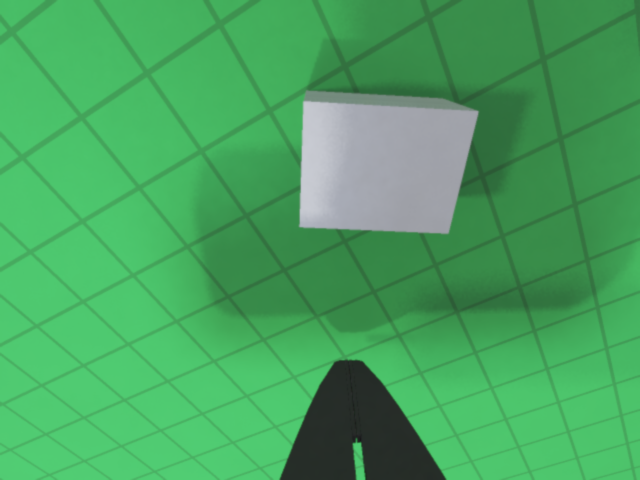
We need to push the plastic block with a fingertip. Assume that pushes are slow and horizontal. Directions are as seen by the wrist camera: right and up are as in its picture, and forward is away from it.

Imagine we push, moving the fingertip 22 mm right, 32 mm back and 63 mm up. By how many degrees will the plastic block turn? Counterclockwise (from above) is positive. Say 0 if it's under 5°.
20

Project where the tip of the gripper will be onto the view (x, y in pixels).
(434, 185)

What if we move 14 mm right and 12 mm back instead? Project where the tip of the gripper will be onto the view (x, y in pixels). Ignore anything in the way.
(391, 374)

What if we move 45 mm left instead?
(229, 363)

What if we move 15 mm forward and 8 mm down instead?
(345, 369)
